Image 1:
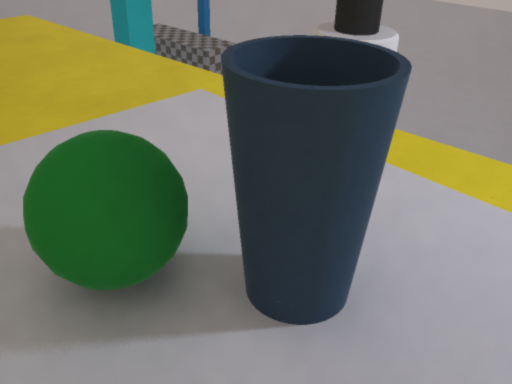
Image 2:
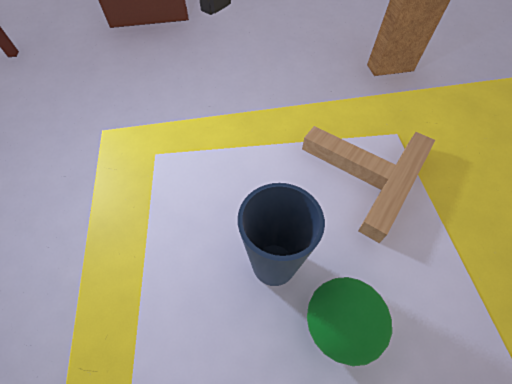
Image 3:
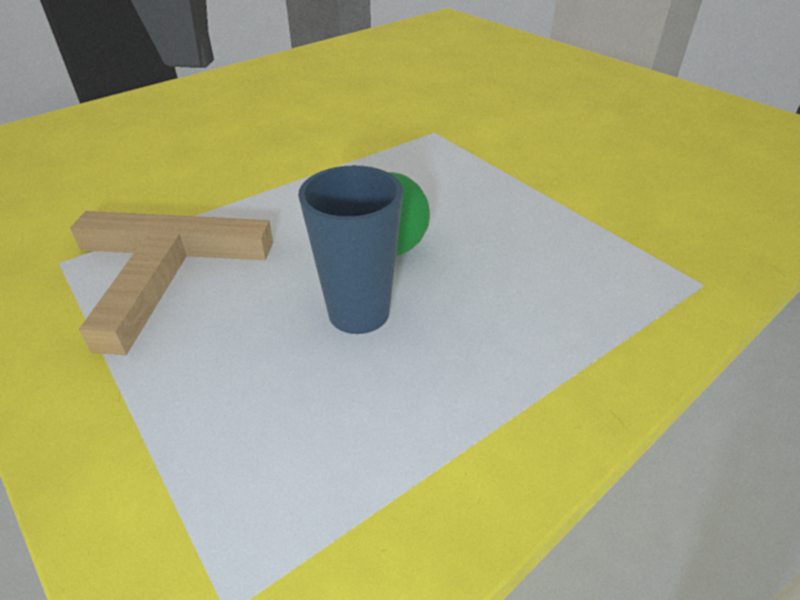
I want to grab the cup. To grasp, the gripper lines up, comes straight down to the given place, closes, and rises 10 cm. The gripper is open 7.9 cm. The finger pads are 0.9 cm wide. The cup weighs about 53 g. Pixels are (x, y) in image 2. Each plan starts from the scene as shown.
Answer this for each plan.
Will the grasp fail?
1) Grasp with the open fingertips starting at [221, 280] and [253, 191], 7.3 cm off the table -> Yes.
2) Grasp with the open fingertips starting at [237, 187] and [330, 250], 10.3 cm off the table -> Yes.
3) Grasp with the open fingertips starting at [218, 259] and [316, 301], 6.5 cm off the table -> Yes.
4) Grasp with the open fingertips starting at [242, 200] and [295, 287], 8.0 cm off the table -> No.
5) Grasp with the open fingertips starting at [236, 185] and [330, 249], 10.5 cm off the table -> Yes.
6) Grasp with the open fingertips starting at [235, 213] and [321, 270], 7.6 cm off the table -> No.
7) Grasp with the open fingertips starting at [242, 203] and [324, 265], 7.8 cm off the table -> No.
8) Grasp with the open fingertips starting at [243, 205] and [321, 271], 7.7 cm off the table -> No.
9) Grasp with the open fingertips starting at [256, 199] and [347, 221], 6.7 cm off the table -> Yes.
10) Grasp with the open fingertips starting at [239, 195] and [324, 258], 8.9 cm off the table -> No.
